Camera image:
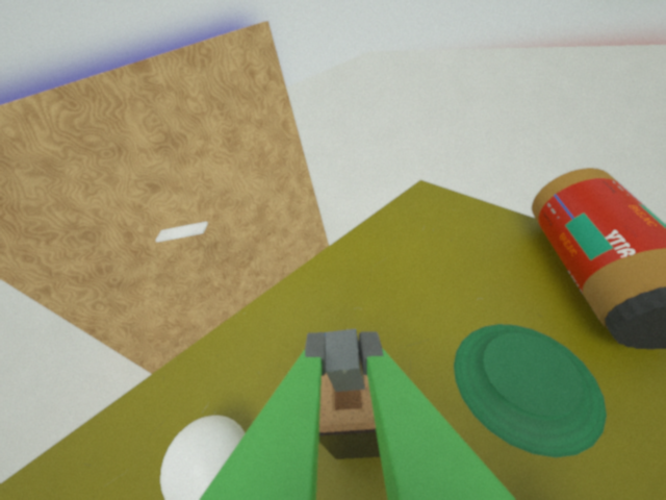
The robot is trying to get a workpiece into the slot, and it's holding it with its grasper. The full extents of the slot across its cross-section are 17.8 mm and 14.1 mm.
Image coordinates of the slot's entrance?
(347, 390)
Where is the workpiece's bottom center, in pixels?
(349, 371)
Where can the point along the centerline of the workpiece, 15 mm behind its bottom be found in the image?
(344, 357)
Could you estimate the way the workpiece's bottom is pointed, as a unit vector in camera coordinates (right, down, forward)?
[0.20, 0.69, 0.69]
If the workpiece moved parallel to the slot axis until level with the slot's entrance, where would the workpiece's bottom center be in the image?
(355, 390)
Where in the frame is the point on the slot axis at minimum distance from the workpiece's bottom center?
(339, 371)
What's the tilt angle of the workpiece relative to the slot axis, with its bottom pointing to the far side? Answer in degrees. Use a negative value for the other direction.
0
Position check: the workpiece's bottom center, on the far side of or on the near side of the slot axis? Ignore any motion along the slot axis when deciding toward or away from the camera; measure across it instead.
near side
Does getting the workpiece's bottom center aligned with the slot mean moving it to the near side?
no
